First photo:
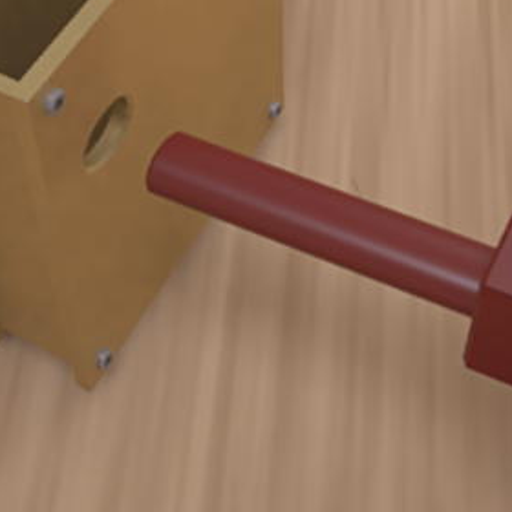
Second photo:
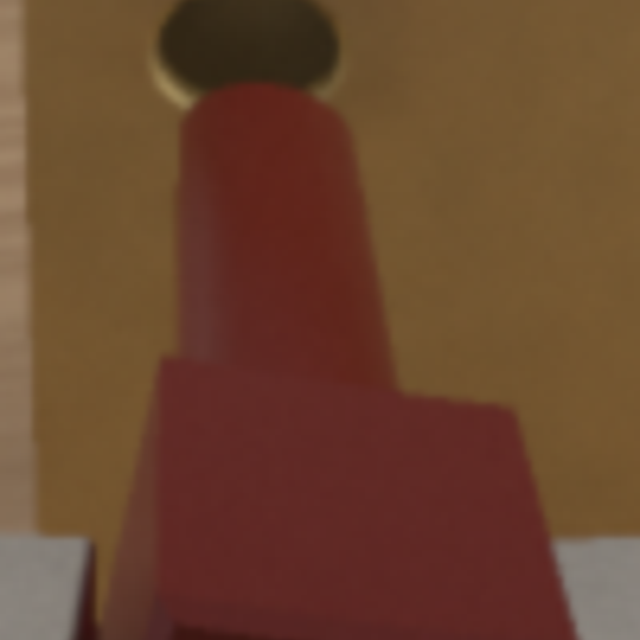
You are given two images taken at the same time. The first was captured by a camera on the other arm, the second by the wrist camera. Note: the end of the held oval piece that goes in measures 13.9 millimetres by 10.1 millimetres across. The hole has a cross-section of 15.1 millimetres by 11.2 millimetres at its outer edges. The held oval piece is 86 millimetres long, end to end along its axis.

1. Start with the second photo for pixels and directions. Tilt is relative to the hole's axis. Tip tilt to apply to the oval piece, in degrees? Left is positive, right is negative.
-3°
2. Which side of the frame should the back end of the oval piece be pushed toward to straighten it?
Left
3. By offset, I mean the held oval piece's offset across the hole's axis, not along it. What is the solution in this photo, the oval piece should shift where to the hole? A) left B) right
A
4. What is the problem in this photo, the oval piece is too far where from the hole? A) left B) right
B
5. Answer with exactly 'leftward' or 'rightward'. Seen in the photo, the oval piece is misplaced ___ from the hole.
rightward
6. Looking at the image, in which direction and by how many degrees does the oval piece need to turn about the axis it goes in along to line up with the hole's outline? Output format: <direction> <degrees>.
counterclockwise 11
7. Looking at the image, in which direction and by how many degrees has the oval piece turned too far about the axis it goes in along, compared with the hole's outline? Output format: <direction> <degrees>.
clockwise 11
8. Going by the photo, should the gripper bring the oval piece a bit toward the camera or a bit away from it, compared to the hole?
A bit toward the camera, 4 mm.
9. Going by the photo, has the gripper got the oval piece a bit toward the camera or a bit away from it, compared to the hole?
A bit away from the camera, 4 mm.
